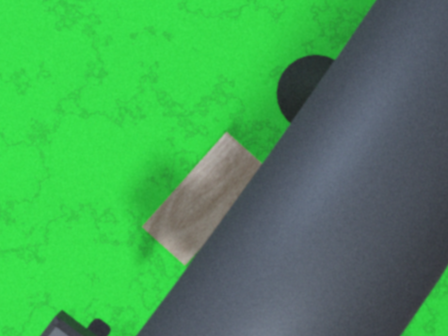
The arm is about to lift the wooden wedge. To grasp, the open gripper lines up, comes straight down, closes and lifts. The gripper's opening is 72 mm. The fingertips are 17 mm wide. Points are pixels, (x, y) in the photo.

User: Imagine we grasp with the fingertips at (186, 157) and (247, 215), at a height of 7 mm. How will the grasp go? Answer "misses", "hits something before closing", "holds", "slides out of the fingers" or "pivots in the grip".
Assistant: holds
